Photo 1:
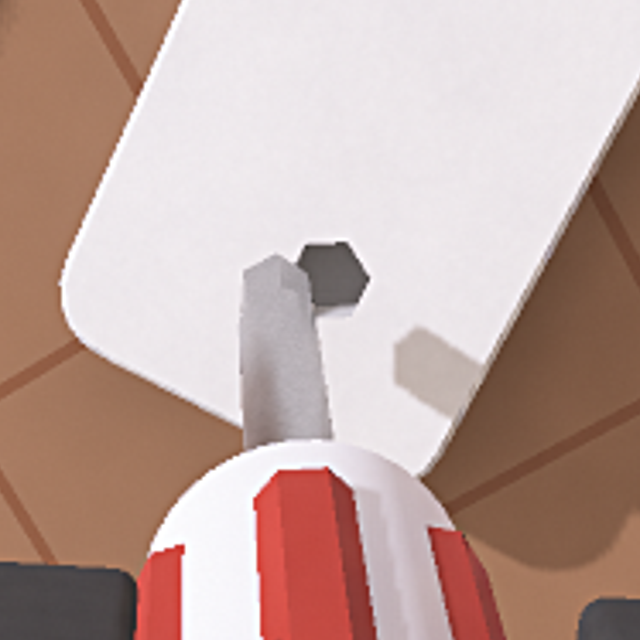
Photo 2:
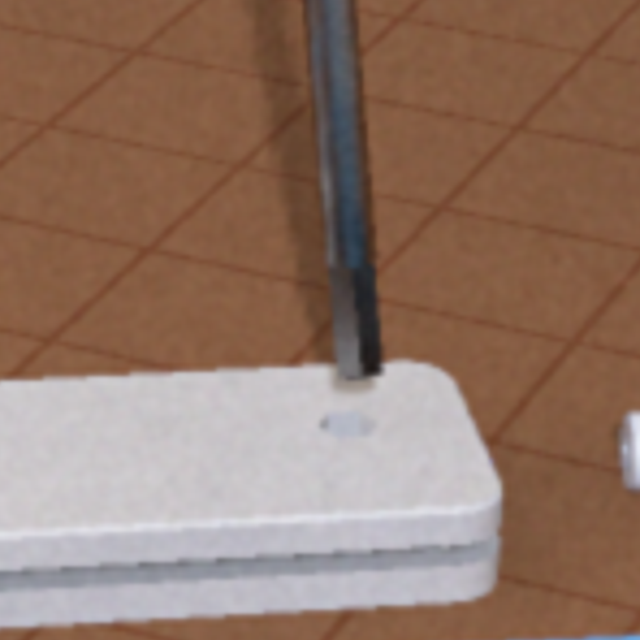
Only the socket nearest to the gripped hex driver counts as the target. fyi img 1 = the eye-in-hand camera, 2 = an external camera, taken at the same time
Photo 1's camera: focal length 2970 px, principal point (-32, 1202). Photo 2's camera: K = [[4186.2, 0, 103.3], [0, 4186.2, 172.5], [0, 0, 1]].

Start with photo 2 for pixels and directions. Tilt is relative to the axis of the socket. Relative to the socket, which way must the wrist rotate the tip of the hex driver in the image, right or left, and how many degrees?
Left, 7 degrees
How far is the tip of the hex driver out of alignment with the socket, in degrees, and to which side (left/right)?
7 degrees, right
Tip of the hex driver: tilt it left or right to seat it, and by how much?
Left by 7°
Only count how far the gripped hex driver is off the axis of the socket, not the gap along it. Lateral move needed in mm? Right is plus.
-0.8 mm
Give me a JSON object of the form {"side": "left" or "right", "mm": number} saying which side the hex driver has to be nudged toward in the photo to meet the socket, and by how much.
{"side": "left", "mm": 0.8}
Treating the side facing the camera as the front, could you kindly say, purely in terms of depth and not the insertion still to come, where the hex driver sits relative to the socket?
In front of it
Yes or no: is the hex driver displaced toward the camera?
Yes
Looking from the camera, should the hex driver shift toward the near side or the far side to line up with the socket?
Far side
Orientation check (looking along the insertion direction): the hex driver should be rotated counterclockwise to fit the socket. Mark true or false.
False
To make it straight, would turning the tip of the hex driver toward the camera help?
No
